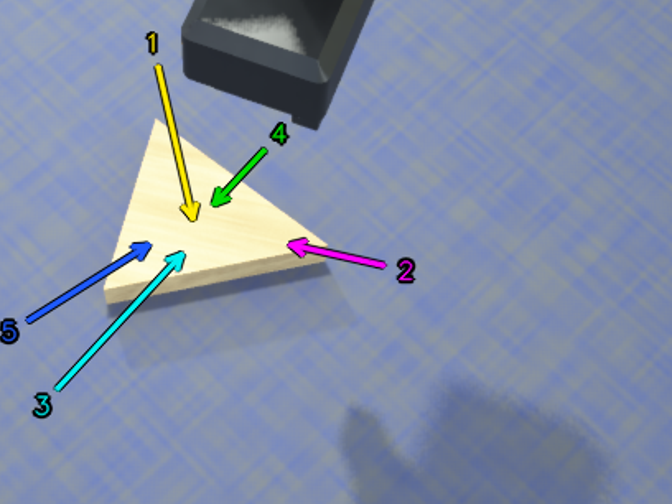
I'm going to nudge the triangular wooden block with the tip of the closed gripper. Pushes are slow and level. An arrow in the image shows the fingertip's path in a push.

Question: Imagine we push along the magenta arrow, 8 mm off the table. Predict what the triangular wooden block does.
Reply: It slides along with almost no turn.
